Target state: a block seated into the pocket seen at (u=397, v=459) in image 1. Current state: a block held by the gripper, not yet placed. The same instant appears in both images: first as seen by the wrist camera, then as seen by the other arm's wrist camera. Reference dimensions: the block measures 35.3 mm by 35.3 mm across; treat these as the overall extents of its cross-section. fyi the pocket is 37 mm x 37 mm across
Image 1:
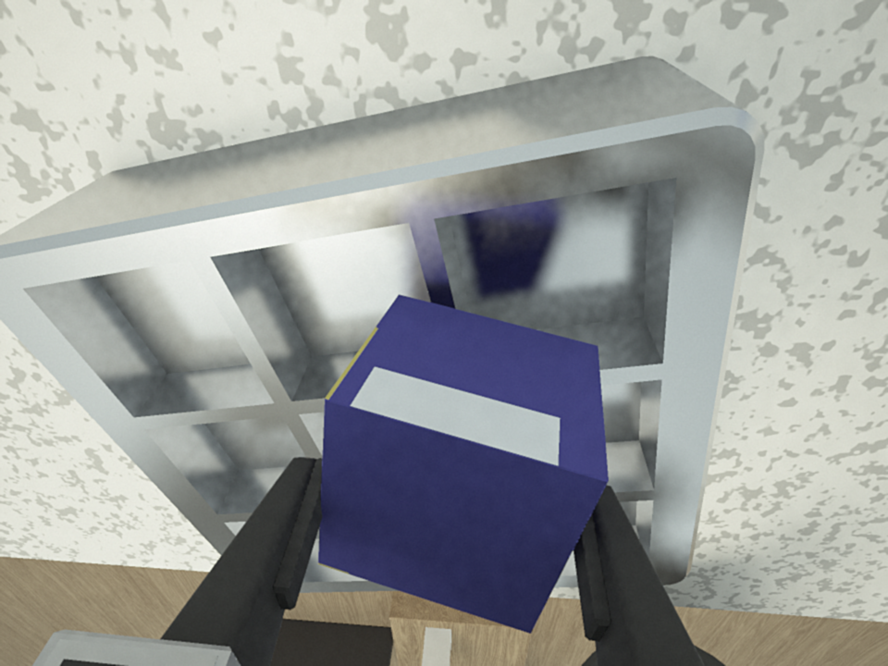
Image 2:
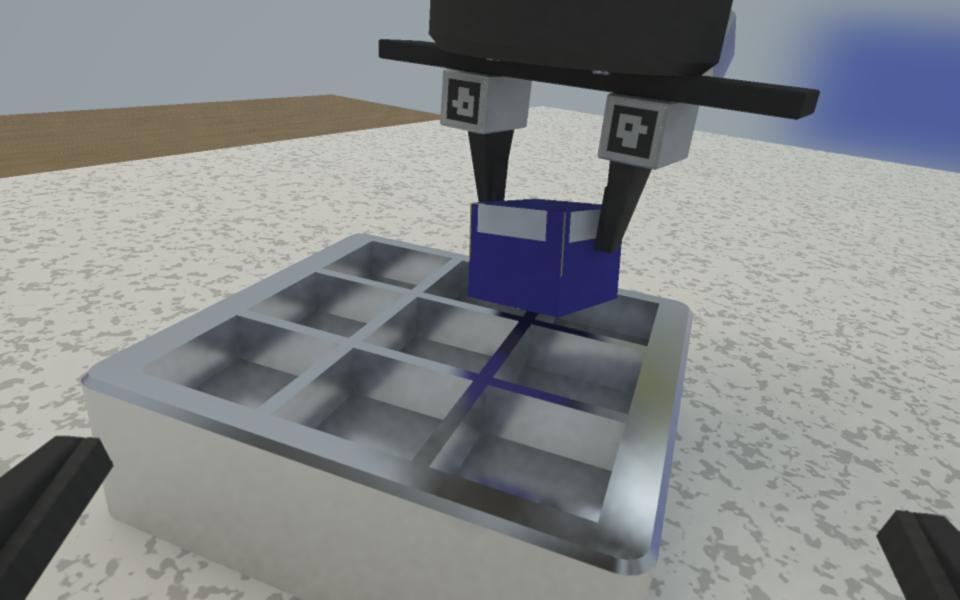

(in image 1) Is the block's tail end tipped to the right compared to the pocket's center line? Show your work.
Leading end at [476, 396]
30 mm back along its center line: [439, 526]
If it were straight, that would be at [470, 546]
The difference has a component of 34.0 px to the left
At about 7.06 px/mm, that's 34.0 / 7.06 = 4.8 mm
Its tail end leans asin(4.8 / 30) = 9° that way, so its leading end points to the right
=> no
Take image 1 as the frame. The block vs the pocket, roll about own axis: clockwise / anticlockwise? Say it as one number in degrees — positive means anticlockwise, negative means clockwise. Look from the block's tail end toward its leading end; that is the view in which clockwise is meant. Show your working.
Across its leading end, its midline runs from [388, 372] to [567, 422]
Matched to the pocket, that would run from [391, 398] to [571, 395]
So it's rolled about 21° clockwise
=> -21
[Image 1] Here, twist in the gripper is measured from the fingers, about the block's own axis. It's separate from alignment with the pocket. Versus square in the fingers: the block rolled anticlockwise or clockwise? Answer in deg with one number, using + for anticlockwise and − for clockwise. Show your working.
Across its leading end, its midline runs from [388, 372] to [567, 422]
Square in the fingers, that would run from [388, 380] to [569, 413]
So it's rolled about 7° clockwise
=> -7
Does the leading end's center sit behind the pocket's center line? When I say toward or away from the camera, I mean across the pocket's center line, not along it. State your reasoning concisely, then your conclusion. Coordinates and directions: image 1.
Image 1: leading end at [476, 396], pocket at [397, 459]
Image 2: leading end at [543, 297], pocket at [444, 330]
Let g be the gap along the axis, d the offset away from image 1's camera, and s the offset to the right in image 1
s ≈ 15.0 mm
In image 1 it looks -13.9 mm out along the axis: 0.8 g + 0.6 d - 0.05 s = -13.9
In image 2 it looks 13.0 mm out along the axis: 0.89 g - 0.36 d - 0.3 s = 13.0
Solving: g = 7.0 mm, d = -31.3 mm
=> no
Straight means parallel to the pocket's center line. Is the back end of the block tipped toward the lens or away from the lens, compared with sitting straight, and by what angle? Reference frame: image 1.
Toward the lens, 7°
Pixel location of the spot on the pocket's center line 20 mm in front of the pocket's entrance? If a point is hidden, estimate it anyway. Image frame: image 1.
[383, 537]
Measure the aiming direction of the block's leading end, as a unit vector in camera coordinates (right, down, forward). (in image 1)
[0.22, -0.49, 0.84]
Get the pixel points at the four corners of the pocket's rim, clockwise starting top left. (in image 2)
[361, 341], [417, 296], [518, 321], [478, 373]
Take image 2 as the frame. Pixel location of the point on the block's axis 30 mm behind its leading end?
[548, 206]
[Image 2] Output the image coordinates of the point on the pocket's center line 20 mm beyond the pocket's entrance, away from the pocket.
[448, 271]
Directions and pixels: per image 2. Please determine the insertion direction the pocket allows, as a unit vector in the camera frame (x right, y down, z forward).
[-0.09, 0.91, 0.41]
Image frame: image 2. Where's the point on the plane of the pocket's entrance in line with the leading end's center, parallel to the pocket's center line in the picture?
[540, 316]
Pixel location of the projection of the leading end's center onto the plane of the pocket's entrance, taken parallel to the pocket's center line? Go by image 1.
[477, 372]
